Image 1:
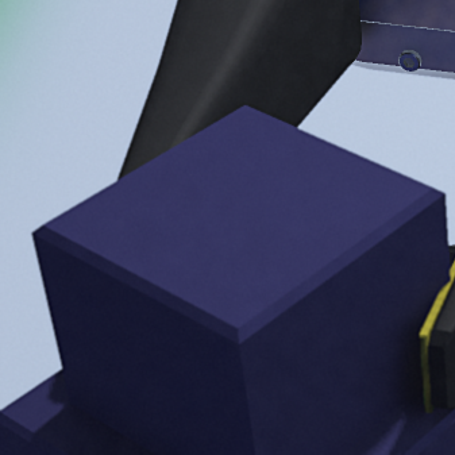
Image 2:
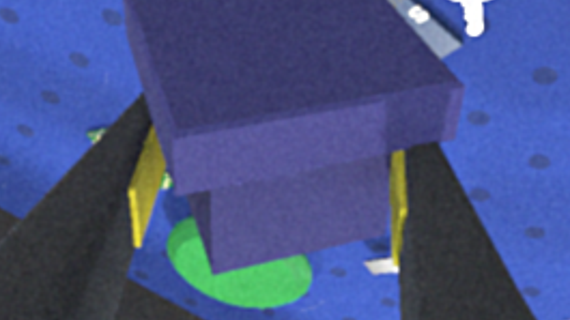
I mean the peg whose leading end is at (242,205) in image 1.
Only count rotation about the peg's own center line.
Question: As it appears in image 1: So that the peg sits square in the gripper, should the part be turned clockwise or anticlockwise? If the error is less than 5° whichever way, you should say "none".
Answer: anticlockwise

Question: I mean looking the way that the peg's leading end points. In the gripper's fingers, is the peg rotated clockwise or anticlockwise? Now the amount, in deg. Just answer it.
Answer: 23.2° anticlockwise

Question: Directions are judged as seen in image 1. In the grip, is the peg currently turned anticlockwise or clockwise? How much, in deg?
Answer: 23.2° clockwise

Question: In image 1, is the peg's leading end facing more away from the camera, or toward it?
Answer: toward

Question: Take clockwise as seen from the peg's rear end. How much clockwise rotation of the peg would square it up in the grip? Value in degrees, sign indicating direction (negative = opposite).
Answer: 23.2
